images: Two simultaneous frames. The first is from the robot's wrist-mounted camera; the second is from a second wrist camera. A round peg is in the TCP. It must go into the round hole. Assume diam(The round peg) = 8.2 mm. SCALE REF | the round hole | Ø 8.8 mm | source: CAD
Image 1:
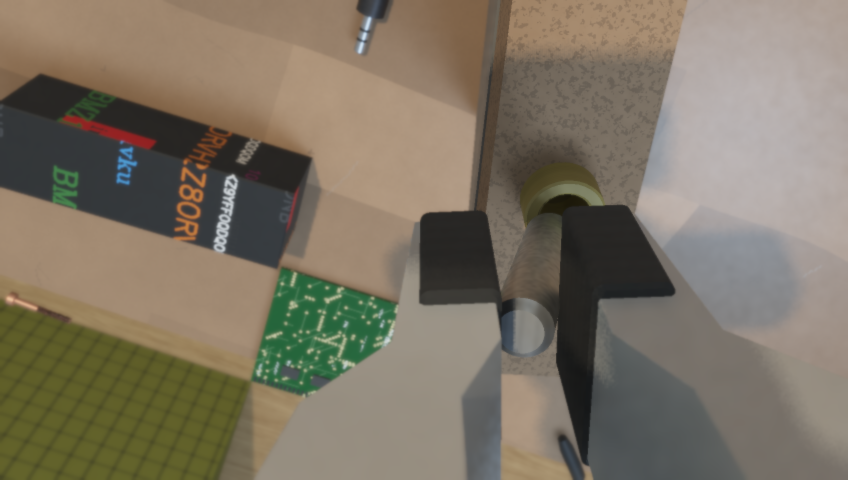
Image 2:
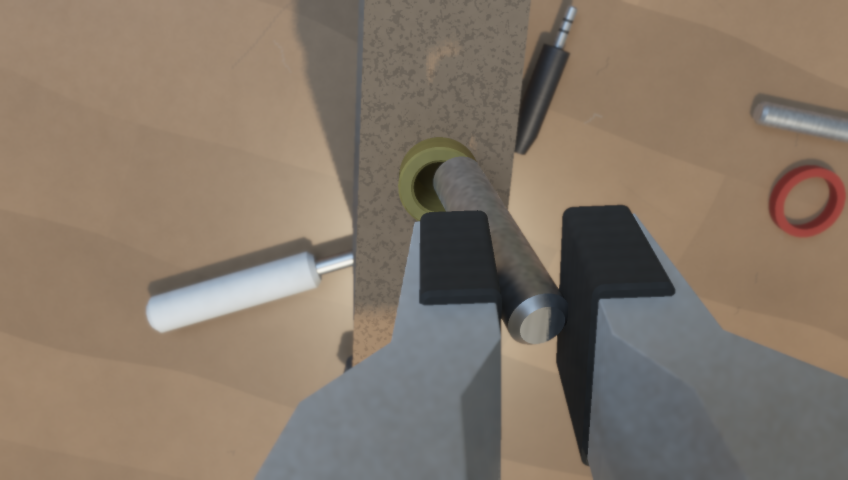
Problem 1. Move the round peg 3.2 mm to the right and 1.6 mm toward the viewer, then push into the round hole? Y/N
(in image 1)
No. Swing the round peg's rear end 9° to the right and 17° away from the viewer, pivoting on its tip. Then make that move, and push it straight in.
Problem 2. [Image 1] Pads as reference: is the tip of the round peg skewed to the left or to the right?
Right
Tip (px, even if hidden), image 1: (550, 234)
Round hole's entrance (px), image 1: (565, 217)
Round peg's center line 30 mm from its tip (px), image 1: (528, 305)
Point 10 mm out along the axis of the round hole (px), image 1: (575, 250)
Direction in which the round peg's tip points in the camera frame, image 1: [0.25, -0.32, 0.91]
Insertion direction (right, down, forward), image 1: [0.00, -0.54, 0.84]
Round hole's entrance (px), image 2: (439, 188)
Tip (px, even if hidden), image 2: (455, 175)
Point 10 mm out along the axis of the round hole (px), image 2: (441, 207)
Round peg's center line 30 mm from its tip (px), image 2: (519, 285)
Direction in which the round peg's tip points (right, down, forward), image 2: [-0.25, -0.55, 0.80]
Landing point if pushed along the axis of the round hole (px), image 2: (455, 173)
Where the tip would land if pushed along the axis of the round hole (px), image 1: (549, 230)
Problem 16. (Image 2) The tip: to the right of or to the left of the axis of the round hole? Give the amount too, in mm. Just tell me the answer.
Right, 2.8 mm
